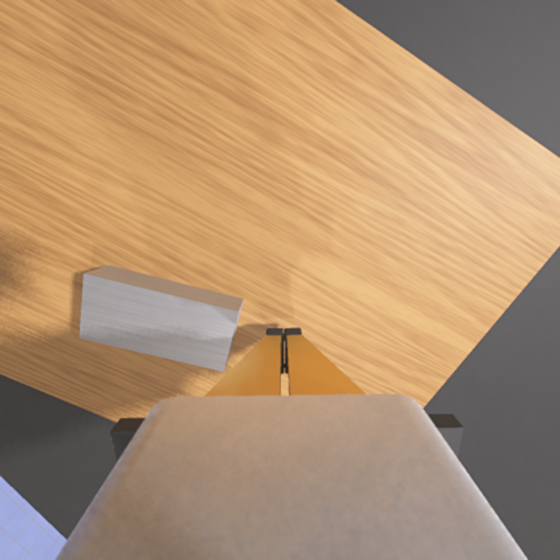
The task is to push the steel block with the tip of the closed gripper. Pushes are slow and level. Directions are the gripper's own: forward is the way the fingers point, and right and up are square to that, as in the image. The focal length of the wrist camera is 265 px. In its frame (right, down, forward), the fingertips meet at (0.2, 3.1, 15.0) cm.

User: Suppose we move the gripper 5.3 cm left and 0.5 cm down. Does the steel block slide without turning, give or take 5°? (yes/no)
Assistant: no

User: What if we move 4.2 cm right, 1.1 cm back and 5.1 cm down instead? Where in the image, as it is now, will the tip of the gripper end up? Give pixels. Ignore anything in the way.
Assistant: (357, 421)

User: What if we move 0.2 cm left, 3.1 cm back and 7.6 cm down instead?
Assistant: (283, 490)
